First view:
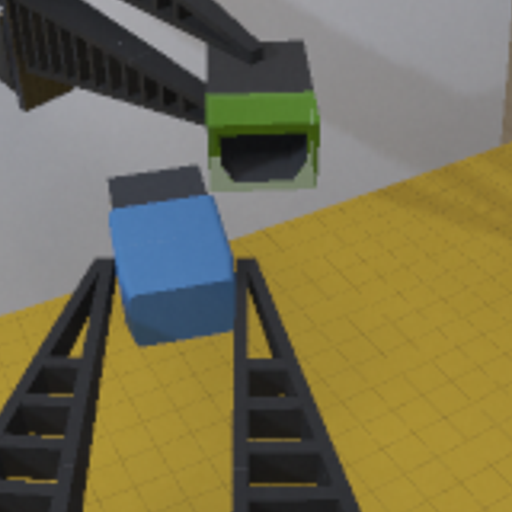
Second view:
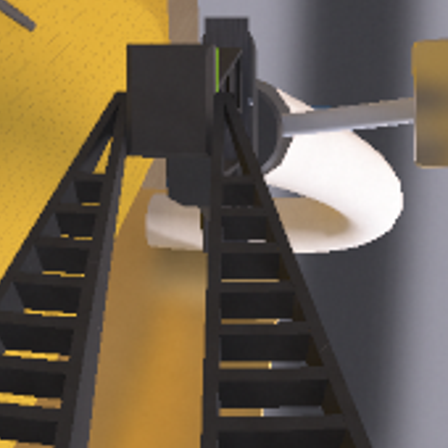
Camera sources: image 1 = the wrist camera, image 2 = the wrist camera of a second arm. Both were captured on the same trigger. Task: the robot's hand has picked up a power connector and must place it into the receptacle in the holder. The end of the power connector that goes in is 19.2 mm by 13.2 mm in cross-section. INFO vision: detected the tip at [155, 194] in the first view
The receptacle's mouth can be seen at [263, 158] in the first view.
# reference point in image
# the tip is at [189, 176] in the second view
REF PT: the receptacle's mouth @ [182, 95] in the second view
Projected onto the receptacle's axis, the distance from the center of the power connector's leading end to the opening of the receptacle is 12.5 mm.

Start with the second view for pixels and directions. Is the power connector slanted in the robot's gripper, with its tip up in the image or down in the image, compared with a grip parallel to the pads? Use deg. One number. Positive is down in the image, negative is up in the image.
13
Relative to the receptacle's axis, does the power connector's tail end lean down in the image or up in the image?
Up
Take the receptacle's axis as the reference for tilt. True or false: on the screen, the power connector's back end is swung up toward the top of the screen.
True
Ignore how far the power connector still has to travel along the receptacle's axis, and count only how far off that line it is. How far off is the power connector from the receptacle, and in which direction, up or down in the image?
24 mm down
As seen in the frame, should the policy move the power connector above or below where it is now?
Above
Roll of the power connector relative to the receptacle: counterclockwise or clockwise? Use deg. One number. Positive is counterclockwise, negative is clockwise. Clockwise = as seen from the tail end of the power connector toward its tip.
0
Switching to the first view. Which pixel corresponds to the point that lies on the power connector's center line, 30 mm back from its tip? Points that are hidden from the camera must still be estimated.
[179, 295]
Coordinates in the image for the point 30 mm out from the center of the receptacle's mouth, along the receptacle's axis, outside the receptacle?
[272, 251]
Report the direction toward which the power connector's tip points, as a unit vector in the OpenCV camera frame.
[-0.24, -0.59, 0.77]
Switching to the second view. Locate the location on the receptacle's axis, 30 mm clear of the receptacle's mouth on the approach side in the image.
[190, 93]
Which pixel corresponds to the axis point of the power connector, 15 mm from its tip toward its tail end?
[192, 161]
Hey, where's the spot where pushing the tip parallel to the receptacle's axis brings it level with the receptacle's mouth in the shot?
[186, 183]
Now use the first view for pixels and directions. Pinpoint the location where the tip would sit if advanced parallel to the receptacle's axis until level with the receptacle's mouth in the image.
[157, 158]
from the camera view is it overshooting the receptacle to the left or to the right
to the left
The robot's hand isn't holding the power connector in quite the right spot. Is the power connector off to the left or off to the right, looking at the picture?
It's off to the left.
